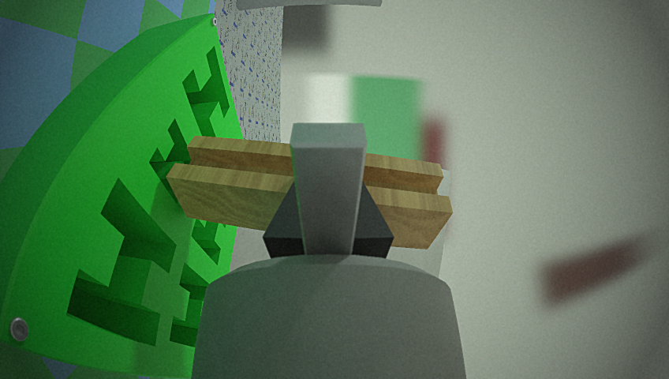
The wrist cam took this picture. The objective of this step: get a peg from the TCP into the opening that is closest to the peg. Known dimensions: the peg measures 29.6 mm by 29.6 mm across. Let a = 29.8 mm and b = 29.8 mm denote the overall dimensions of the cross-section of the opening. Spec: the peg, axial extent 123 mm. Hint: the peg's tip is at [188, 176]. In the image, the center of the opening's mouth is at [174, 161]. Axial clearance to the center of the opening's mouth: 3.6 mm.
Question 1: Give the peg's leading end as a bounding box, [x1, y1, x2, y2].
[168, 138, 204, 214]
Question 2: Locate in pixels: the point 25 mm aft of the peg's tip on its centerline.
[231, 182]
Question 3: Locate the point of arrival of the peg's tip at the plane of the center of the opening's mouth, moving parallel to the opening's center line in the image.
[182, 176]
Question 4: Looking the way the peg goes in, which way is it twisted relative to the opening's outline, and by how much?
Clockwise, 4.0°
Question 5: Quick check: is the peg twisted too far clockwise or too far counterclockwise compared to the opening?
clockwise
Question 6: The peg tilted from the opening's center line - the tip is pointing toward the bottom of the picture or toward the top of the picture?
Up
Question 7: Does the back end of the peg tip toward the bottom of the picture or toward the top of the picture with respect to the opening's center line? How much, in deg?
7.1° down
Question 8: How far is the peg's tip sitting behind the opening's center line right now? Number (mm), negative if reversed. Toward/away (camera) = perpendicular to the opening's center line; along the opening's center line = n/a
+7.8
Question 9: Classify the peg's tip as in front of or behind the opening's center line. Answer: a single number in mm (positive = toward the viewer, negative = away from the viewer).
-7.8
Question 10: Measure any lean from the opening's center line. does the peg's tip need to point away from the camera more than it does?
no
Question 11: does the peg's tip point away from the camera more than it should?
yes
